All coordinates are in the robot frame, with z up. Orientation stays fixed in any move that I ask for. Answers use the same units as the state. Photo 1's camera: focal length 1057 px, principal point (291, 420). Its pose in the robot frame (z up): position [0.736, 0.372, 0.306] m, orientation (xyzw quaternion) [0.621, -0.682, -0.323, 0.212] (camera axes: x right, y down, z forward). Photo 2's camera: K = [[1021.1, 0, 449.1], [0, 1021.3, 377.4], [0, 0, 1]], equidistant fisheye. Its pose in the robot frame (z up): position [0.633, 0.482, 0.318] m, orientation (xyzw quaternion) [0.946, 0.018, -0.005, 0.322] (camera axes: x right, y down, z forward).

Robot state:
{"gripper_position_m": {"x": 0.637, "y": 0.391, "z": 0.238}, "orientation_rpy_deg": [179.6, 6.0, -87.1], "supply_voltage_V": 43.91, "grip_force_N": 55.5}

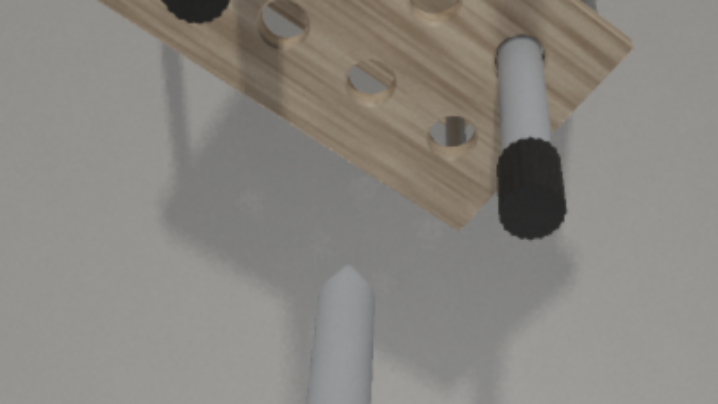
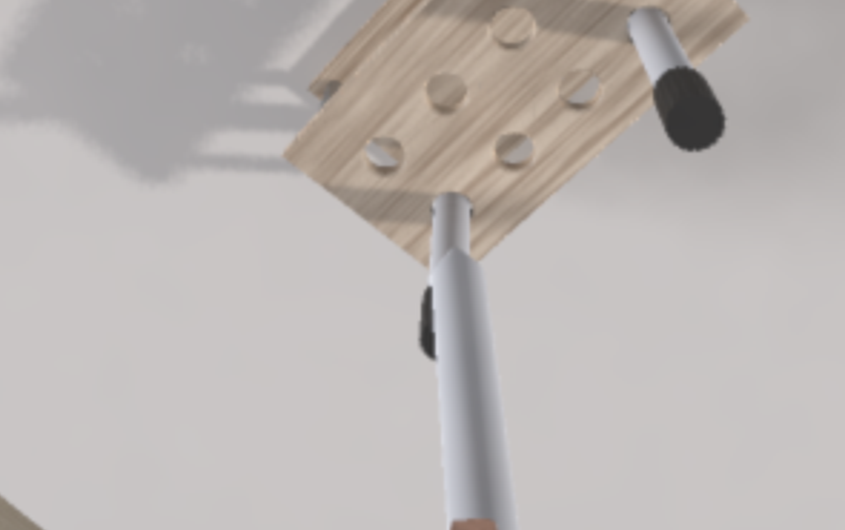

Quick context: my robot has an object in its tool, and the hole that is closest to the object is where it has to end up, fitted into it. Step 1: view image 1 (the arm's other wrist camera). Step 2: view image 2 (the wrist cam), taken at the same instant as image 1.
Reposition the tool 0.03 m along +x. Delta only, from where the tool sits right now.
{"x": 0.030, "y": 0.000, "z": 0.000}
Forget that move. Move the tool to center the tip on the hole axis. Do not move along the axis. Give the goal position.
{"x": 0.634, "y": 0.392, "z": 0.238}
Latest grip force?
55.5 N
